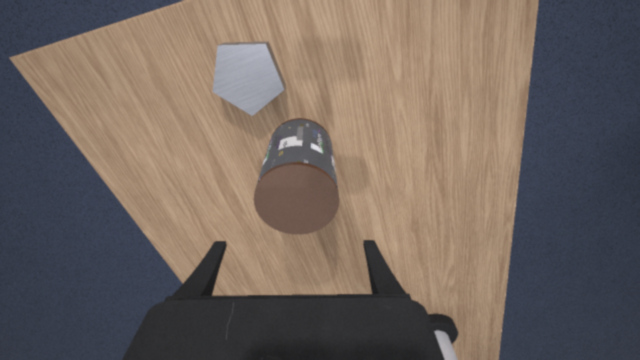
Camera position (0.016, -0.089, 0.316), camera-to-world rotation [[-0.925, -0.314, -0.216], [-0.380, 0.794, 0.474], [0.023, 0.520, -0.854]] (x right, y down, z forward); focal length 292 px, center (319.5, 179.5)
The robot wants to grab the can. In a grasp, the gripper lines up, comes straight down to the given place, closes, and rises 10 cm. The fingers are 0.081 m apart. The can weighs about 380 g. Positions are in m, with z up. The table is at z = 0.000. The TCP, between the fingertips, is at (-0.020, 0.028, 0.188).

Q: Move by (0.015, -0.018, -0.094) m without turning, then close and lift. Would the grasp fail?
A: Yes.
